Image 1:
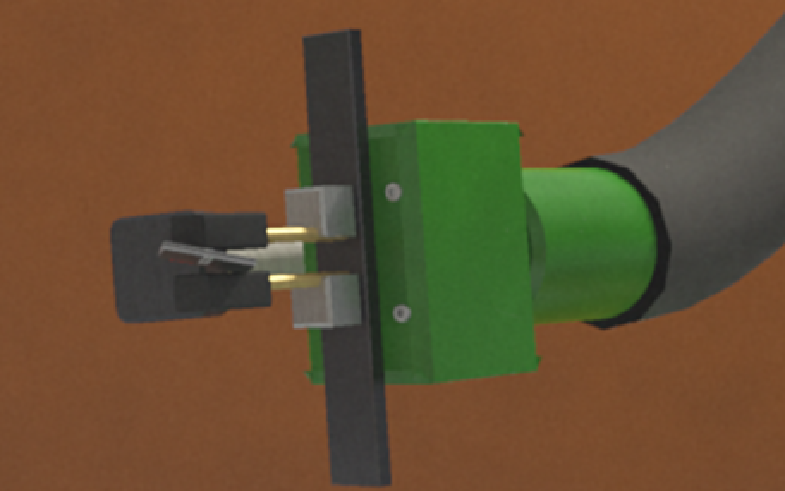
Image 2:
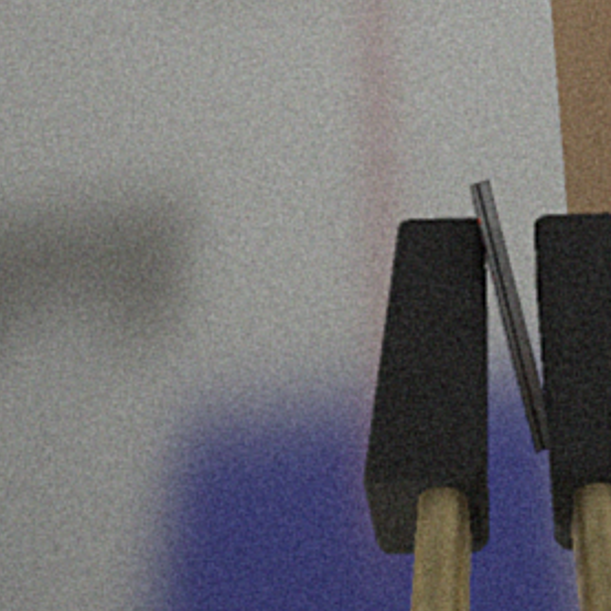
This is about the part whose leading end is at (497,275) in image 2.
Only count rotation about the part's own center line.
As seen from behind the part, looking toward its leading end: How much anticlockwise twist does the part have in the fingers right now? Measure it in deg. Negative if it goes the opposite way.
14
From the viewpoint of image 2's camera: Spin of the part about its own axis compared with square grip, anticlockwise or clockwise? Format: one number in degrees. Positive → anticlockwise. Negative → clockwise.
14
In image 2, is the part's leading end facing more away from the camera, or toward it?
Away
